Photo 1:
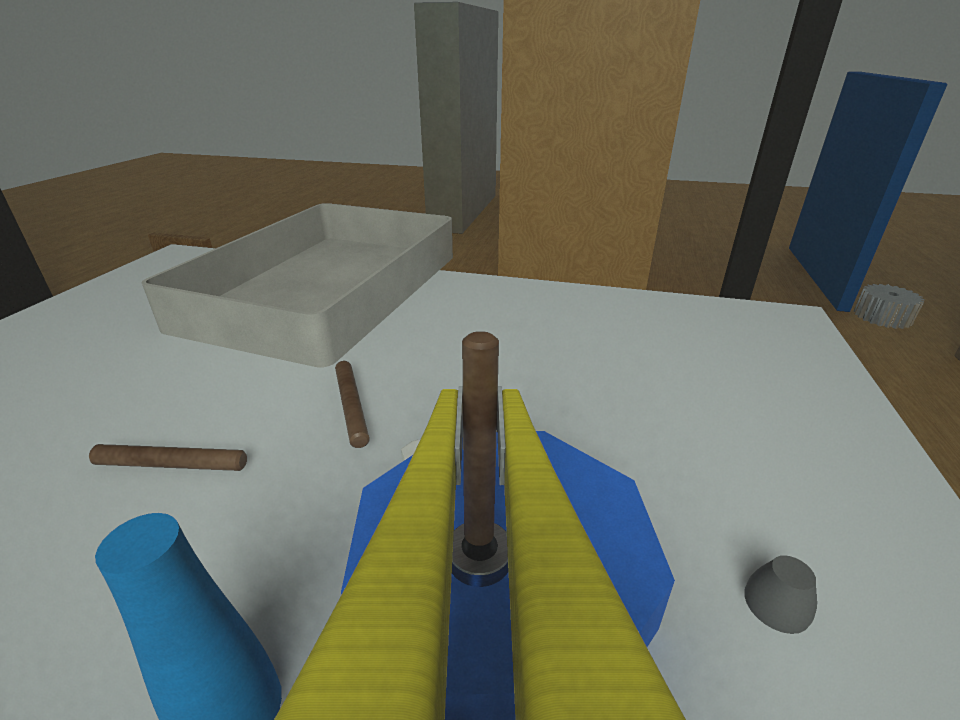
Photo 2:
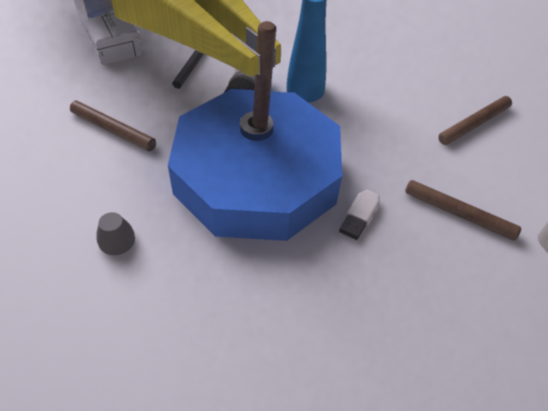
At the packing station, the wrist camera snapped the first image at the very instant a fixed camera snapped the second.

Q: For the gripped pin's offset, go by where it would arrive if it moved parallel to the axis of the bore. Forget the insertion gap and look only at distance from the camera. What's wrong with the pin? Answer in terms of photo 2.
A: Too close to the camera.
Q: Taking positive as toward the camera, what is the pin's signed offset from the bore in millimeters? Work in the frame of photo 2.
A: +2.1 mm
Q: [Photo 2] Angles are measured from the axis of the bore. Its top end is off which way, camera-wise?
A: Toward the camera.
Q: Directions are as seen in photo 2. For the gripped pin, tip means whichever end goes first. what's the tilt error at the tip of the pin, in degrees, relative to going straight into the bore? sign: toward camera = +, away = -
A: -3°
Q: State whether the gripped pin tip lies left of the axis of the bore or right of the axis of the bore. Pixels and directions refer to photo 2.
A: right
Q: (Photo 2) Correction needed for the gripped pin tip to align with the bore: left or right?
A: left
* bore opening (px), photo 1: (479, 545)
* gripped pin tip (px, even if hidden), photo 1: (479, 536)
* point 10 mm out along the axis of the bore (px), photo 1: (479, 523)
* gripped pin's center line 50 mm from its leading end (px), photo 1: (480, 405)
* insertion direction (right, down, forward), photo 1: [0.00, 0.85, 0.53]
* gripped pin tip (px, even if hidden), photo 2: (260, 123)
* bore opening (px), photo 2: (256, 121)
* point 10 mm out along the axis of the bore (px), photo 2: (256, 109)
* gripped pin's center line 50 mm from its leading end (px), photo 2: (265, 58)
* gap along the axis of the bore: 0.4 mm
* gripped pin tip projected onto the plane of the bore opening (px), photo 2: (260, 124)
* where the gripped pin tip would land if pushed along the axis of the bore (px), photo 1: (479, 537)
